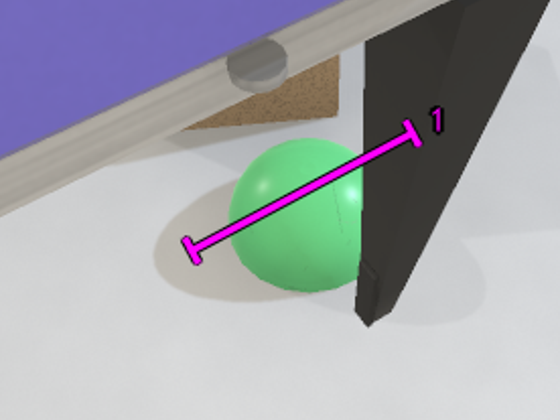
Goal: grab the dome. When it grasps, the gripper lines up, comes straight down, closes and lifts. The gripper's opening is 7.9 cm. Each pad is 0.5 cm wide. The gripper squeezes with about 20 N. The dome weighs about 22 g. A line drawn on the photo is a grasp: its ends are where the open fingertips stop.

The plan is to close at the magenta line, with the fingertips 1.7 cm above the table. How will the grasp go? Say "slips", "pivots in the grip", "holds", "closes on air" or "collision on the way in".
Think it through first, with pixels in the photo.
Open fingertips: (191, 250) and (412, 133)
Way in: clear.
The fingers overlap it by 0.9 cm from their tips.
They meet a corner or a slope.
That's too steep for friction to hold.
Answer: slips
